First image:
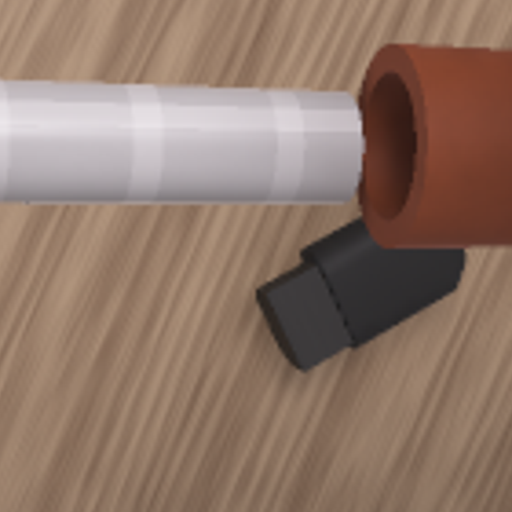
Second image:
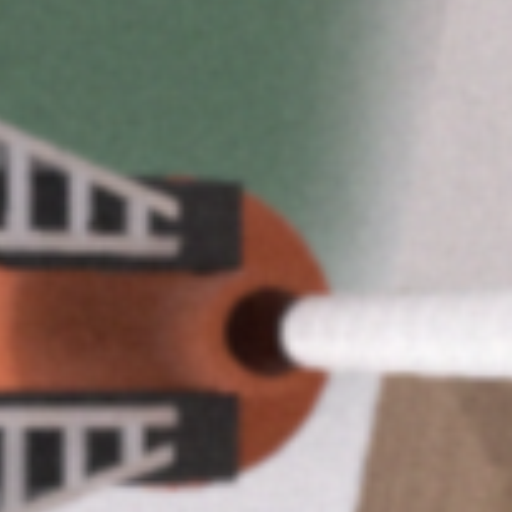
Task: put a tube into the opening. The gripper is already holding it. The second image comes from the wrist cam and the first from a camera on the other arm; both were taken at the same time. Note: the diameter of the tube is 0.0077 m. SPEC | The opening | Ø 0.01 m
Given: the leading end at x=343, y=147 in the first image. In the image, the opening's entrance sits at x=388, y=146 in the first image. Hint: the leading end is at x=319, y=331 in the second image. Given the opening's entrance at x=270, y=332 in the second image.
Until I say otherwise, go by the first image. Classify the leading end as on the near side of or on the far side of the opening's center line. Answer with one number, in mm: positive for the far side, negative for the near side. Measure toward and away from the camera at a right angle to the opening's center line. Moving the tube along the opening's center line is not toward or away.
4.9
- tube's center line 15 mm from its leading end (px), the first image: x=121, y=143
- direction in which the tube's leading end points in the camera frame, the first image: [0.89, 0.01, 0.46]
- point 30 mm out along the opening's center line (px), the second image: x=342, y=331
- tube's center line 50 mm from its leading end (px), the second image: x=463, y=330
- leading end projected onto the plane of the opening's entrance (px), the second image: x=316, y=331
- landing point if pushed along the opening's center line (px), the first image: x=362, y=148
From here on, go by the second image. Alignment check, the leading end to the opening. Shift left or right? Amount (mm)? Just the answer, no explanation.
left, 4.9 mm
